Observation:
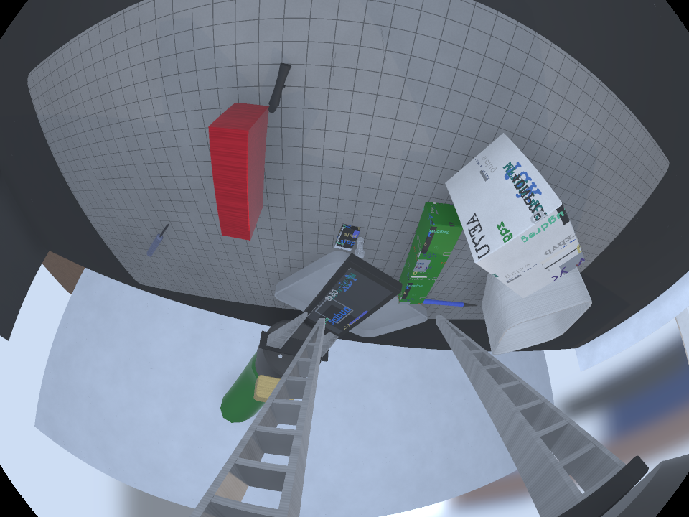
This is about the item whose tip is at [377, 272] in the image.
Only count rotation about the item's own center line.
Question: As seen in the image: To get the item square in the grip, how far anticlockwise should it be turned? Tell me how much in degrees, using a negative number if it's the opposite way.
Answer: 17
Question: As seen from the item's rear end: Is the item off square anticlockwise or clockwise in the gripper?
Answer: Anticlockwise
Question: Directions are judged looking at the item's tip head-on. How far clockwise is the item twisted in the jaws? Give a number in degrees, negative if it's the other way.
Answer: 17
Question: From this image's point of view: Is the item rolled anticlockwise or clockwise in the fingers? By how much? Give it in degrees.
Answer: 17° clockwise
